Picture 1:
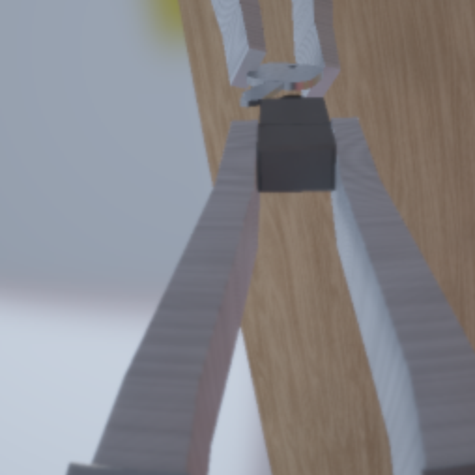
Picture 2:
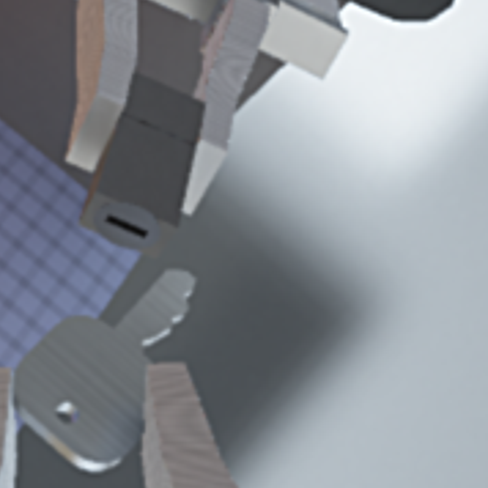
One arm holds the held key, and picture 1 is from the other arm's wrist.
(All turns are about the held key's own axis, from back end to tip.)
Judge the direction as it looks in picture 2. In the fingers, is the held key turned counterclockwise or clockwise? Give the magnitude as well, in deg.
clockwise, 21°
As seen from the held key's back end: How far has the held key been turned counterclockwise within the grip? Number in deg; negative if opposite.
-21
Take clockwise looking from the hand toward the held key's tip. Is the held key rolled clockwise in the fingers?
yes
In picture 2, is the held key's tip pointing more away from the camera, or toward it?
away
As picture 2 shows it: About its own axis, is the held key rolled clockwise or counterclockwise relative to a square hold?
clockwise
